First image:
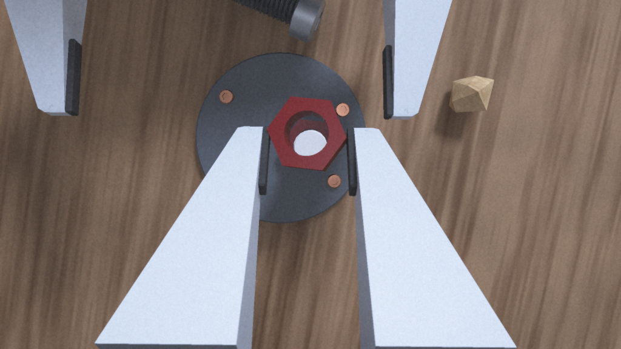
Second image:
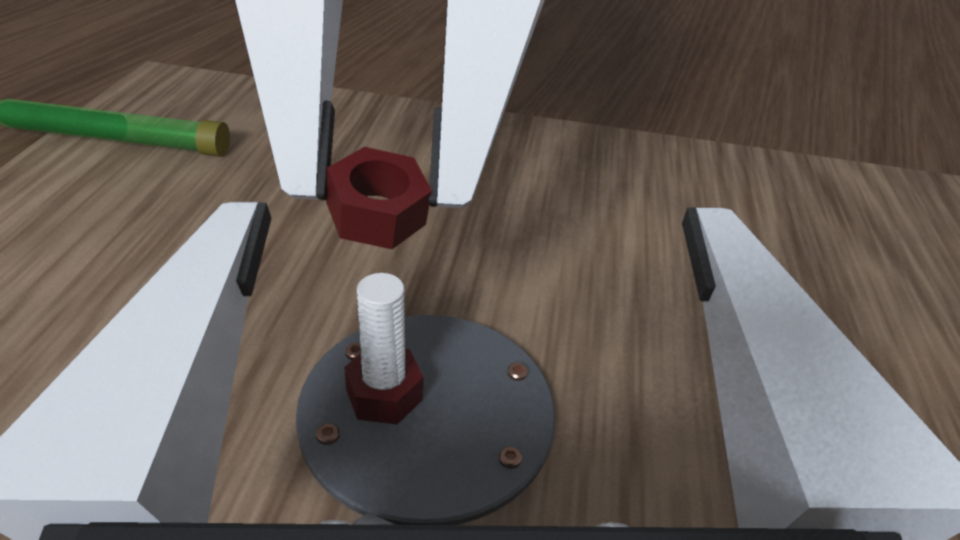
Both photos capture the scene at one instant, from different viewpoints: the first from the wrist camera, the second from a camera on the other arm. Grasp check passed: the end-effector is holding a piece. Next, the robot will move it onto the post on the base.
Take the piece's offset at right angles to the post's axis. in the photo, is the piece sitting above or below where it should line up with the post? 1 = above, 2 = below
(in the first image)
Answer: 1

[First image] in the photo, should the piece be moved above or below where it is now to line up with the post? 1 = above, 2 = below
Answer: 2

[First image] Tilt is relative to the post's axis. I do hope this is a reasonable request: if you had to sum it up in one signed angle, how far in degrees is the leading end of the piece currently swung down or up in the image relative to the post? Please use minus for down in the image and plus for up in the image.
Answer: -7°

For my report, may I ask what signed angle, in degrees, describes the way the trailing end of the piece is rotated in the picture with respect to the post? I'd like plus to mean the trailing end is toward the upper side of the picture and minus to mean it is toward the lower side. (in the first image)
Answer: +7°
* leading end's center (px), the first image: [310, 136]
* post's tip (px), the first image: [310, 147]
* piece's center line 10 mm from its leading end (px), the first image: [306, 133]
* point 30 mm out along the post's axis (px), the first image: [310, 151]
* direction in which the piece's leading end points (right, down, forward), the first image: [0.11, 0.02, 0.99]
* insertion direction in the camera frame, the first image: [0.00, -0.09, 1.00]
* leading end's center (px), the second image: [376, 215]
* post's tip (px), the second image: [380, 287]
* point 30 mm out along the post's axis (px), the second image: [377, 185]
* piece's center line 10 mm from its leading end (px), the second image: [379, 180]
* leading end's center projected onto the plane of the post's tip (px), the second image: [379, 298]
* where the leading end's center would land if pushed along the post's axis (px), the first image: [310, 135]

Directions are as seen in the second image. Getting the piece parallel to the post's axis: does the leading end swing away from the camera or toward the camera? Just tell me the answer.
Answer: toward

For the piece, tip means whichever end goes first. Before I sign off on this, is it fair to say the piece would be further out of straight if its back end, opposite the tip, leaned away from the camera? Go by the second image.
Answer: No

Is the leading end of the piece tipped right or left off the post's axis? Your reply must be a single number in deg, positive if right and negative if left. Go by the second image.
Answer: -6

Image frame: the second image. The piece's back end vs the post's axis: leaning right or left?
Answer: right
